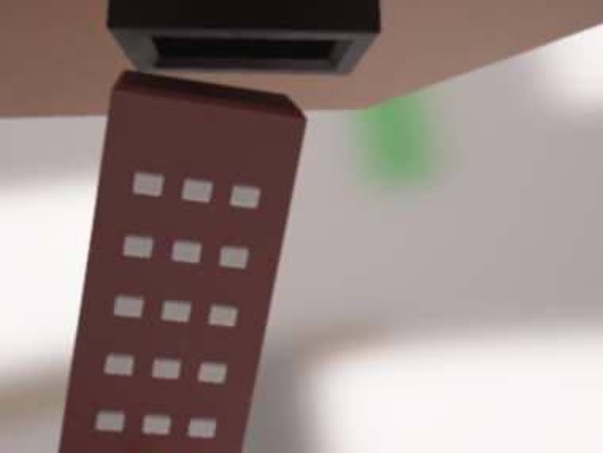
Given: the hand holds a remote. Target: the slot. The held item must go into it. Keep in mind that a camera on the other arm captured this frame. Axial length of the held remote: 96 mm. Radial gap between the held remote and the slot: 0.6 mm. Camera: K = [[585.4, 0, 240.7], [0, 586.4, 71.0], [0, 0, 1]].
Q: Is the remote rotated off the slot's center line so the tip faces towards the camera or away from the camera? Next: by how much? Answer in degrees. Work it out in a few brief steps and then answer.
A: If it were straight, the remote would be seen about 77° from end-on
It's seen about 101° from end-on
Its rear end leans 101 - 77 = 24° away from the camera, so its tip points towards the camera
=> 24 deg towards
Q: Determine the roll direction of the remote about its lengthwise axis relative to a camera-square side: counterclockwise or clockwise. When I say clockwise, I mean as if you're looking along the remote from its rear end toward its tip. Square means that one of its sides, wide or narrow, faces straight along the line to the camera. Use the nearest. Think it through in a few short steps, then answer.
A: Across its tip, its midline runs from (122, 76) to (293, 102)
Square to the camera, that would run from (123, 74) to (294, 103)
So it's rolled about 5° clockwise
=> clockwise
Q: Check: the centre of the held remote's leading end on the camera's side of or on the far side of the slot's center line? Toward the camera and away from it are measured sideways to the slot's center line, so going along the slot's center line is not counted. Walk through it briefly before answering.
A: Tip at (209, 89), slot at (243, 55)
Gap along the axis ≈ 8.1 mm
Pushed straight in, it lands at (211, 49)
Its miss has a component of 5.4 px towards the camera
Scale that way ≈ 1.4 px/mm
Offset = 5.4 / 1.4 = 3.9 mm
=> camera's side
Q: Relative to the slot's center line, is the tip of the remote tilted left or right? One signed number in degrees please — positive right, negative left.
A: +8
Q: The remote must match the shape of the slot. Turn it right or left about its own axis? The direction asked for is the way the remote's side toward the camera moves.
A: left
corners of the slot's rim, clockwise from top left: (145, 39), (341, 43), (327, 68), (159, 65)
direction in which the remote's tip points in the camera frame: [0.17, -0.97, -0.14]
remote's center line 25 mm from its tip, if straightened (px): (205, 223)
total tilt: 24 deg
